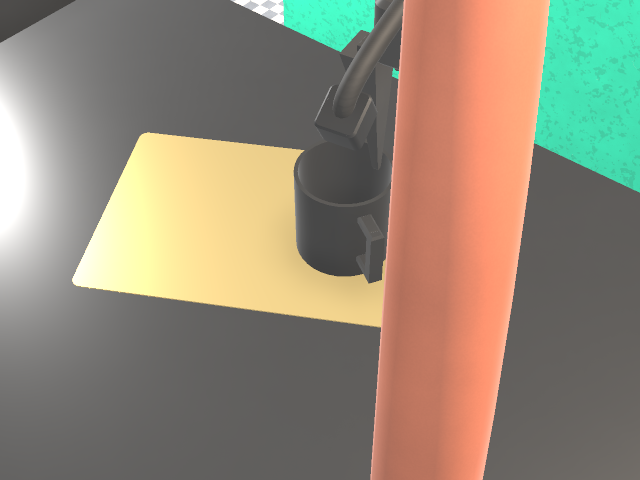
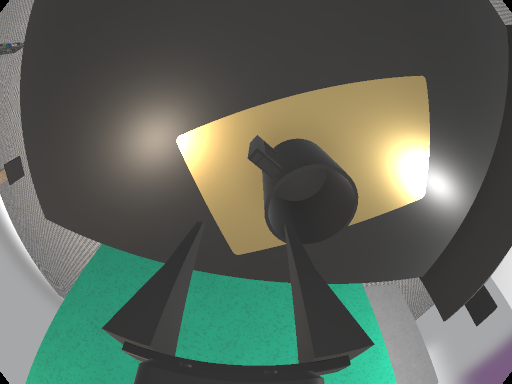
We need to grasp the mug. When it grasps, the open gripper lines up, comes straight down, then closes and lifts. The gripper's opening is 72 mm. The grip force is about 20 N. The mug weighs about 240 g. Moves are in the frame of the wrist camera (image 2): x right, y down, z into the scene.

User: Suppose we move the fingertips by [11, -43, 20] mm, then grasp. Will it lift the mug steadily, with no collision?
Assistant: Yes
